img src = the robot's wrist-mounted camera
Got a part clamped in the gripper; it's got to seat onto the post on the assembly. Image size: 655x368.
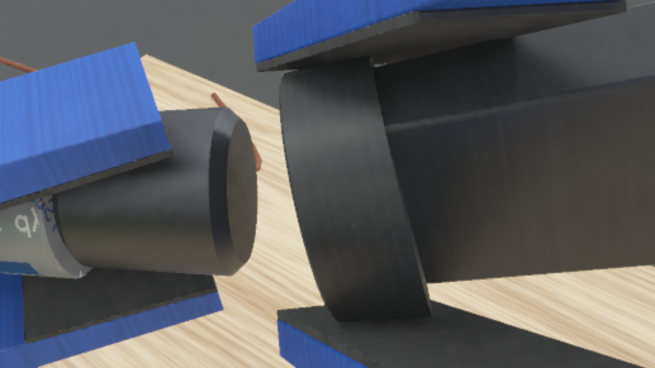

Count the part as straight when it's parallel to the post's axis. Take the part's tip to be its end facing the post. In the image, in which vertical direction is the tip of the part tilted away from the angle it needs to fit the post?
Down
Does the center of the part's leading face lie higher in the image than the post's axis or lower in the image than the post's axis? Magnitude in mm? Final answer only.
lower, 0.4 mm
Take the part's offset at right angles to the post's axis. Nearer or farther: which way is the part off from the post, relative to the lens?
Nearer
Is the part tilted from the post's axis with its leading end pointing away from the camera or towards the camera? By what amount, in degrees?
away, 1 degree
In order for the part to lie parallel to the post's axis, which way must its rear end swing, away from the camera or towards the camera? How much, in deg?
away, 1 degree
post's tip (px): (243, 190)
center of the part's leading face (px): (312, 193)
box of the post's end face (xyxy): [226, 119, 257, 263]
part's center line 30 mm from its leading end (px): (588, 150)
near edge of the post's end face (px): (226, 190)
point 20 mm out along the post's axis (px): (393, 190)
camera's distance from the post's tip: 10.3 cm
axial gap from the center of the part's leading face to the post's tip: 10.4 mm
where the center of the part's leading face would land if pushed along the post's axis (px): (235, 193)
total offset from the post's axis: 5.5 mm
